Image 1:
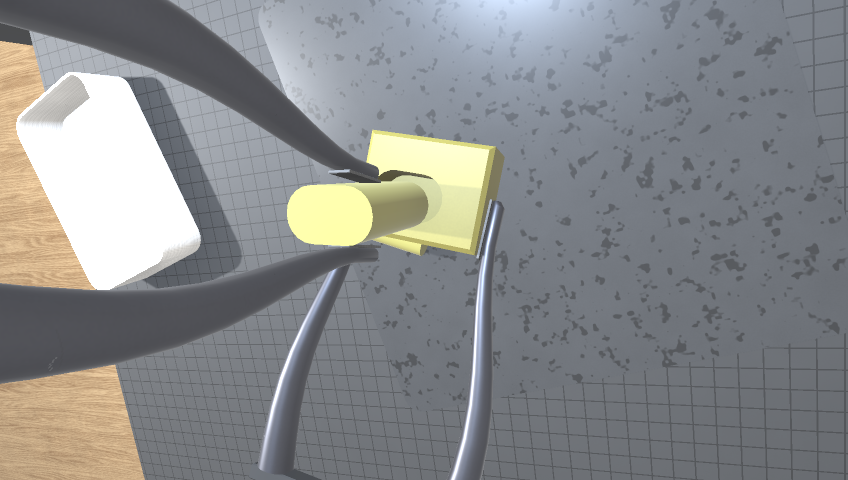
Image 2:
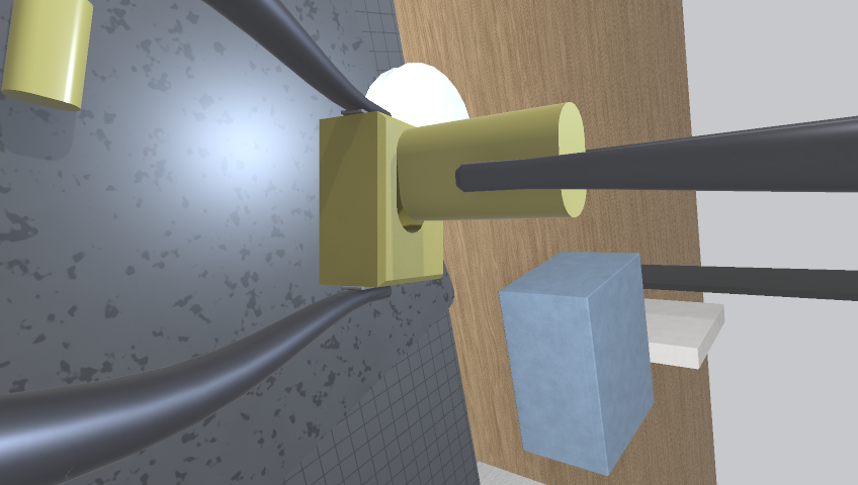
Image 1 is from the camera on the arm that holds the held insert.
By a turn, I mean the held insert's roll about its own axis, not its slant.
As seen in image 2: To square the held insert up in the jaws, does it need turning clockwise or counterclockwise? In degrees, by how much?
Counterclockwise, 3.0°
